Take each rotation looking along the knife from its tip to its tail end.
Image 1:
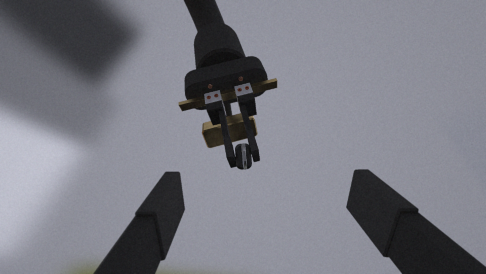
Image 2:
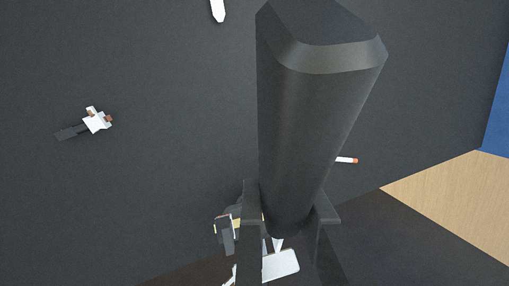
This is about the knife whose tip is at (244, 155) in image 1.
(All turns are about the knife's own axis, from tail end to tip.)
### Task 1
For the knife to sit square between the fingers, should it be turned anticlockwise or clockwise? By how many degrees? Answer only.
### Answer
9 deg anticlockwise
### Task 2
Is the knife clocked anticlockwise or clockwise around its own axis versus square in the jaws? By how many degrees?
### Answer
9 deg clockwise
